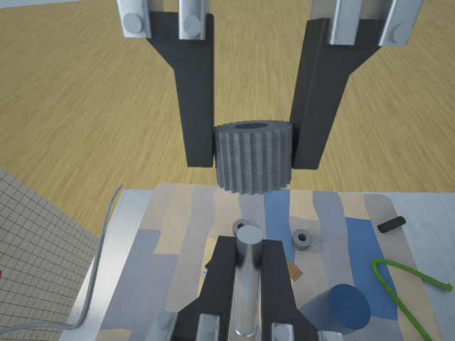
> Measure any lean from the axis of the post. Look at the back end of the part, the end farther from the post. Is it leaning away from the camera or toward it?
Away
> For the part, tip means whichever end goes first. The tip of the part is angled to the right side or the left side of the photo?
It is angled to the right side.
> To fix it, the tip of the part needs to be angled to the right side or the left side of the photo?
It needs to be angled to the left side.
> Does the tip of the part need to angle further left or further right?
Further left
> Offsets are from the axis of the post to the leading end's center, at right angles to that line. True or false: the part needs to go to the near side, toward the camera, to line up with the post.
True
